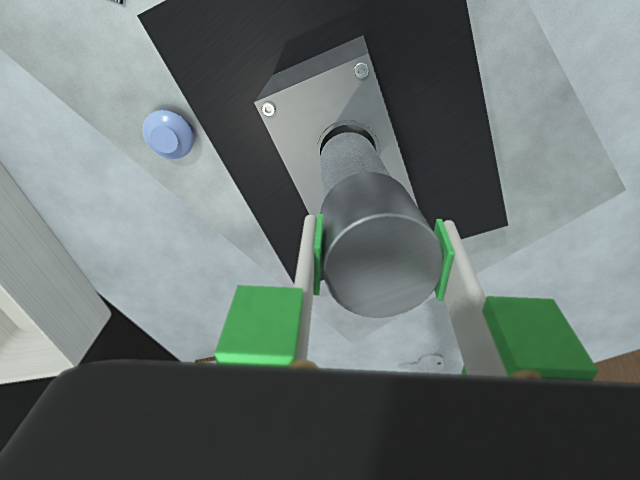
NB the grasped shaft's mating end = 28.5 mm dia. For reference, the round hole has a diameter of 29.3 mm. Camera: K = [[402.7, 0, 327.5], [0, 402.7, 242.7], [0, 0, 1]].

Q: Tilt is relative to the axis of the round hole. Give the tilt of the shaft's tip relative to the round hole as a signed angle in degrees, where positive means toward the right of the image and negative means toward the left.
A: -5°

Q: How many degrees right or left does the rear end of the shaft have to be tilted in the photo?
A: 5° left.

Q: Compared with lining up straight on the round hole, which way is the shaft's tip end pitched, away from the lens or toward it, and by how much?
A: Away from the lens, 7°

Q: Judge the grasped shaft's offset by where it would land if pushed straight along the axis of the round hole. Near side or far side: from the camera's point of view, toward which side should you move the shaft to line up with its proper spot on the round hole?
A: Near side

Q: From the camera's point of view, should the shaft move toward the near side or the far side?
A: Toward the near side.
